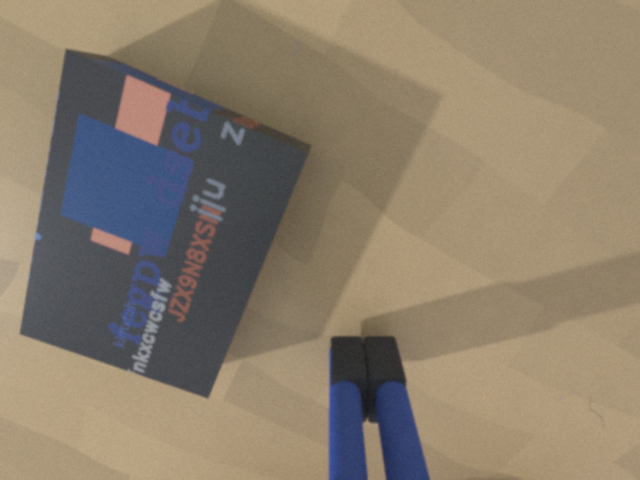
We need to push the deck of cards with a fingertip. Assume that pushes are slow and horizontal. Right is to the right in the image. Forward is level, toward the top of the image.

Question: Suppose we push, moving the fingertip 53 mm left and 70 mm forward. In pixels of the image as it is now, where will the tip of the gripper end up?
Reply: (182, 145)

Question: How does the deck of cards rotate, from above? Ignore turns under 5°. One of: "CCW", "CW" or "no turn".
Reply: CCW

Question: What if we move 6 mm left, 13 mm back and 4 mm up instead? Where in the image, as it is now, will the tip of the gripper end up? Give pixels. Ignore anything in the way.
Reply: (344, 394)

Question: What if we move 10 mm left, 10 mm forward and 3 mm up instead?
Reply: (333, 336)
